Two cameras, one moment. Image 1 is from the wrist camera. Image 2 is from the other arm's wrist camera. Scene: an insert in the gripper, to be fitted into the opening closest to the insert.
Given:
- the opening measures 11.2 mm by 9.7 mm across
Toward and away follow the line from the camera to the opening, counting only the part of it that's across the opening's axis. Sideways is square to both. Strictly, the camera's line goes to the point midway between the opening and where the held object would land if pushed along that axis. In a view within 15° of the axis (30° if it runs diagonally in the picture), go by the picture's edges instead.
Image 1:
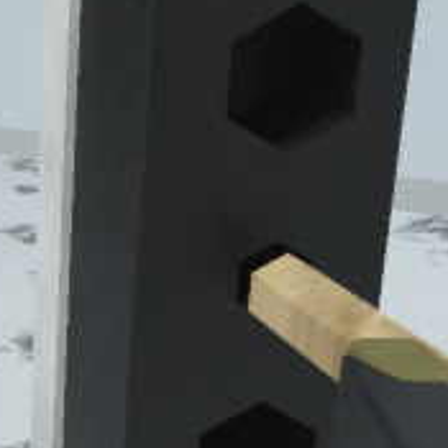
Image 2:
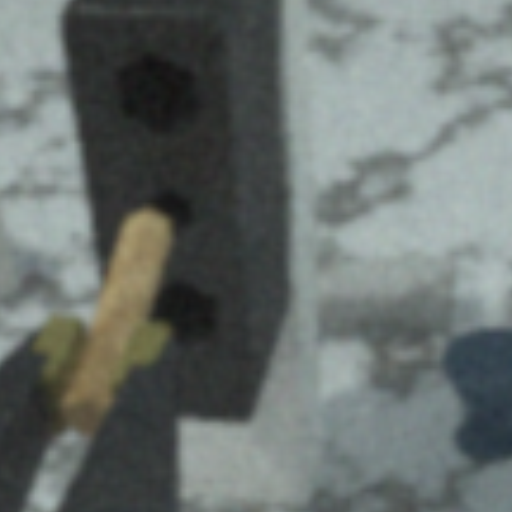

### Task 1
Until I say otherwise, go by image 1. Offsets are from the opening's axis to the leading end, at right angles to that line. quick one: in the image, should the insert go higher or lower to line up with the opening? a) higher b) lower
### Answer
b
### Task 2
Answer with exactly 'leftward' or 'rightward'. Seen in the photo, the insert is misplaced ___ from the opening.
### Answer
leftward
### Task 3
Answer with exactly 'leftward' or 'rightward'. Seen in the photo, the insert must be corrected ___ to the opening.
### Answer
rightward
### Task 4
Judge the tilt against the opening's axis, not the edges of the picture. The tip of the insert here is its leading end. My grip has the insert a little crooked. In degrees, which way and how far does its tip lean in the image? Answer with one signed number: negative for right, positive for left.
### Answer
4.3°
